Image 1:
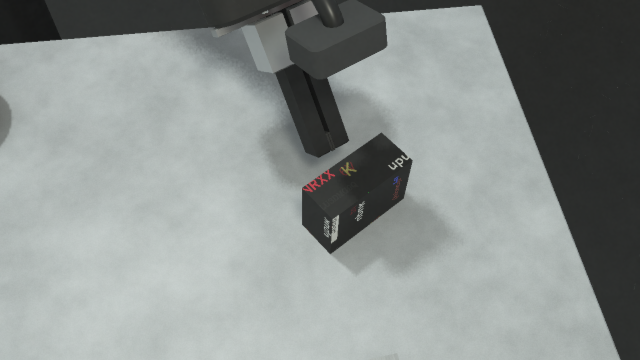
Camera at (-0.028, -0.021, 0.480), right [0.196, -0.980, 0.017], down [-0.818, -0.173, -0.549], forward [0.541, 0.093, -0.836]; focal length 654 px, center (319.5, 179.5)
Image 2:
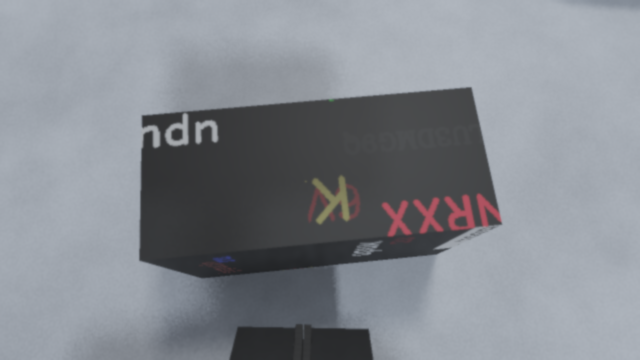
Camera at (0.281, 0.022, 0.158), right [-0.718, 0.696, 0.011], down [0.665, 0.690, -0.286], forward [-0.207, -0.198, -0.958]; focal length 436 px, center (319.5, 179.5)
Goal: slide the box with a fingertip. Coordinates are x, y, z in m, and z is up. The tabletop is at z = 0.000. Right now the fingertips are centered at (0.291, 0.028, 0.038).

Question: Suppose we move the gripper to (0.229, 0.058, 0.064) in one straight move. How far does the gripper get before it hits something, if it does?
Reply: All the way

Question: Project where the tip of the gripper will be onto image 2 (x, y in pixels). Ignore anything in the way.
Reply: (604, 260)
